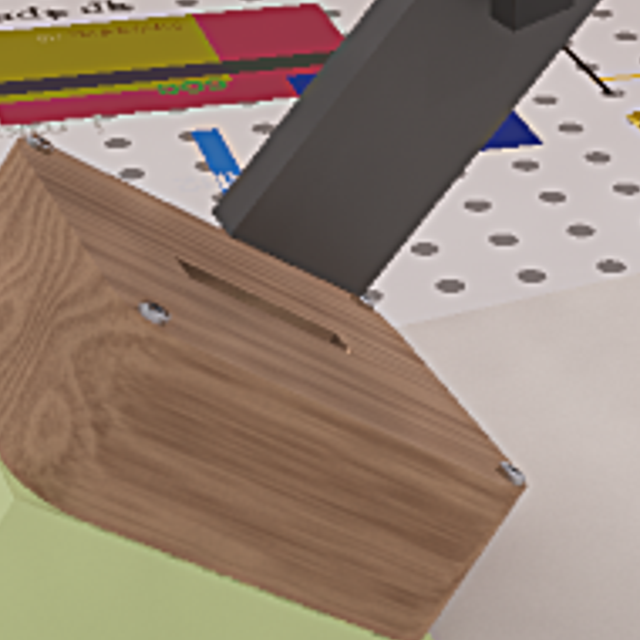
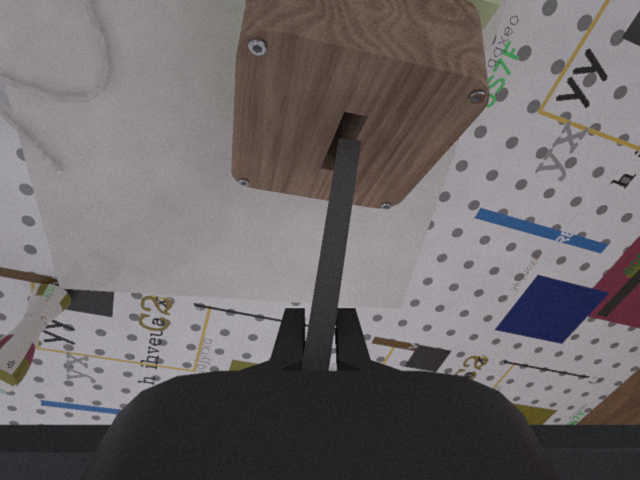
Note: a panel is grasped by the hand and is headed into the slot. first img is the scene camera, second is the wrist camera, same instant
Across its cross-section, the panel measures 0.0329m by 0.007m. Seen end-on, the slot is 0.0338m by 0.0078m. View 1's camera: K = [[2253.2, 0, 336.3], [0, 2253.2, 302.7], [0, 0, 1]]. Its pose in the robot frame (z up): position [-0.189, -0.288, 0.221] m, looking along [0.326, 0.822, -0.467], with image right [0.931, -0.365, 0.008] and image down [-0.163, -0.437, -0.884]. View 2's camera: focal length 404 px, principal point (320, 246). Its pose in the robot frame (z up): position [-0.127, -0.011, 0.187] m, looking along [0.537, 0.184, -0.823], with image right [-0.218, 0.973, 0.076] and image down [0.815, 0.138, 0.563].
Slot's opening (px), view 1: (264, 305)
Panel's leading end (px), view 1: (287, 256)
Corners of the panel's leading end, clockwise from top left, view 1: (209, 212), (341, 274), (360, 298), (228, 236)
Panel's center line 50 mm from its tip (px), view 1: (478, 14)
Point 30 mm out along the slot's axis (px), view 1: (363, 152)
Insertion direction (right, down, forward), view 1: [-0.53, 0.82, 0.20]
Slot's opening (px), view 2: (341, 145)
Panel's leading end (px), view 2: (347, 166)
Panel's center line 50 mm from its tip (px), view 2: (325, 308)
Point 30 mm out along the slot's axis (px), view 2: (337, 221)
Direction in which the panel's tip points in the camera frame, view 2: [0.15, -0.93, 0.33]
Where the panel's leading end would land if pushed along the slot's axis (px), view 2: (348, 146)
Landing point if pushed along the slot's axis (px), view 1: (259, 299)
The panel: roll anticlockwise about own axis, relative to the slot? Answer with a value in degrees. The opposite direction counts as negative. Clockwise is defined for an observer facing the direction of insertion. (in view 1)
13
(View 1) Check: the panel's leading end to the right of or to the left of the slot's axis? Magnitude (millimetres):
Left, 1.3 mm
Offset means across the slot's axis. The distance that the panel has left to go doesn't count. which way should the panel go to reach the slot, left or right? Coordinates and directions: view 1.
right
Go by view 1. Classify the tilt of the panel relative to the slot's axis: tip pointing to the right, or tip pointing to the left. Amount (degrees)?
Left, 6°
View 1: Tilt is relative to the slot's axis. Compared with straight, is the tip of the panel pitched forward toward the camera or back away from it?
The tip is pitched back away from the camera.
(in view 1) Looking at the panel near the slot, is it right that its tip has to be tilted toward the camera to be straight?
Yes
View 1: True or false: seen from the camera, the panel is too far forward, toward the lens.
False
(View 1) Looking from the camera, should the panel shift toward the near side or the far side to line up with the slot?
Near side
